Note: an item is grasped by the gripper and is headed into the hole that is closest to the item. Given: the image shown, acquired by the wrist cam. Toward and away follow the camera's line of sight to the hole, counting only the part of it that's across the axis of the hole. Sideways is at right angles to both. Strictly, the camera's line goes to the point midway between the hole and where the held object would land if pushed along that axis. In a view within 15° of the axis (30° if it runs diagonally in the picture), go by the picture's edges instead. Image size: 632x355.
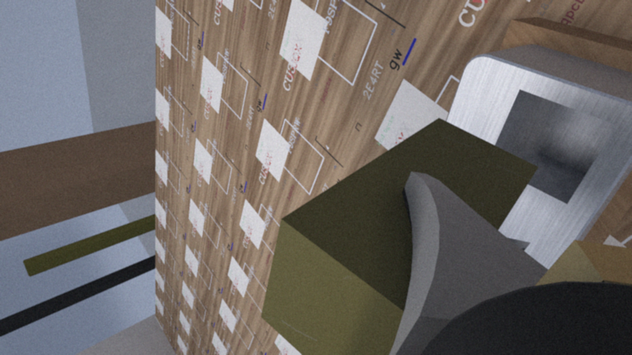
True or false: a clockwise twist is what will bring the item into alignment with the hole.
False
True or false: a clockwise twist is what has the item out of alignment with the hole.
True
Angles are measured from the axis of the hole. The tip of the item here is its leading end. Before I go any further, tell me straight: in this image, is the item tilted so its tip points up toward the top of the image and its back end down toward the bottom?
Yes
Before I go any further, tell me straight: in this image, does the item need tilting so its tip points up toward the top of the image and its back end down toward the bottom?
No
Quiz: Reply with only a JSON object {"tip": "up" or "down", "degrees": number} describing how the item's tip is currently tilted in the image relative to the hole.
{"tip": "up", "degrees": 8}
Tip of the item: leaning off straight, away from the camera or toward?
Away
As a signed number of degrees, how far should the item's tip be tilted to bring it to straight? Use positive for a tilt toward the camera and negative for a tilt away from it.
+5°
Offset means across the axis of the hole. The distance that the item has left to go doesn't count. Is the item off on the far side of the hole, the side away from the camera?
Yes
